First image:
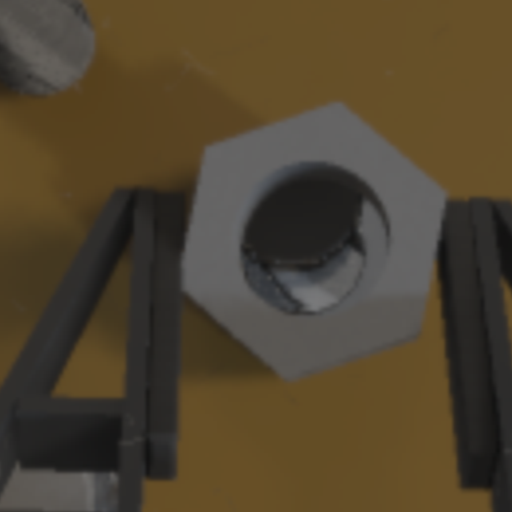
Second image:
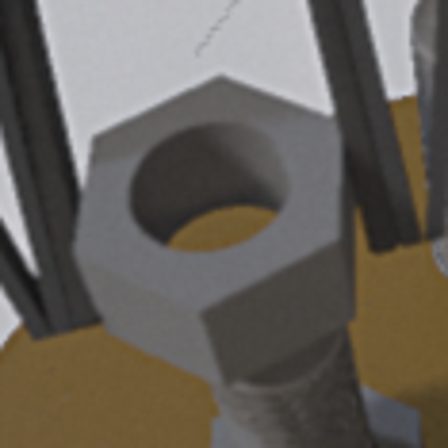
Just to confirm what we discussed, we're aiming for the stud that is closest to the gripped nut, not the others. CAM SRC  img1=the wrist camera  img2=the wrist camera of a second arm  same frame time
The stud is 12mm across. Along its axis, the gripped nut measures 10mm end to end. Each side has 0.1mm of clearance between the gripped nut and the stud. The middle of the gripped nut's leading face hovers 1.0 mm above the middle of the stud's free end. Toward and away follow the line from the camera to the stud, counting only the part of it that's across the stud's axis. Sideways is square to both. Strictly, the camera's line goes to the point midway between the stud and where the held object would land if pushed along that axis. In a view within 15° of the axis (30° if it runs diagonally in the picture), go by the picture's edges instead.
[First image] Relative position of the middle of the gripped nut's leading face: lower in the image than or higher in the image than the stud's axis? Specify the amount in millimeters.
lower, 5.0 mm
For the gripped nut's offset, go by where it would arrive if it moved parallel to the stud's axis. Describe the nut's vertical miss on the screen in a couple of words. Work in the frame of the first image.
Too far down
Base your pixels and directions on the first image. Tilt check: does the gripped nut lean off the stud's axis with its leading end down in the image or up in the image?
up
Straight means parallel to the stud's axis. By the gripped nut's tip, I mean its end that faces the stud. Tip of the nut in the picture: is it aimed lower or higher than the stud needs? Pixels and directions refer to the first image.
higher
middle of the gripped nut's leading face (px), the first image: (314, 251)
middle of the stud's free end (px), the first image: (292, 196)
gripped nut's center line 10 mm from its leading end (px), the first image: (311, 239)
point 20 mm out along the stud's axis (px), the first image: (284, 141)
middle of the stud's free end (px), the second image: (269, 324)
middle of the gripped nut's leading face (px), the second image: (233, 269)
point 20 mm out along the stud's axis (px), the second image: (225, 173)
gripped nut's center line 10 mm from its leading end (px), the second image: (209, 187)
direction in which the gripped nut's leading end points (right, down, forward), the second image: [-0.01, 0.65, 0.76]
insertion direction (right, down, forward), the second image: [-0.04, 0.59, 0.80]
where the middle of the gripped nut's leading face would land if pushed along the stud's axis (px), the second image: (236, 276)
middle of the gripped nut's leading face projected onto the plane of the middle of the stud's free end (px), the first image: (314, 253)
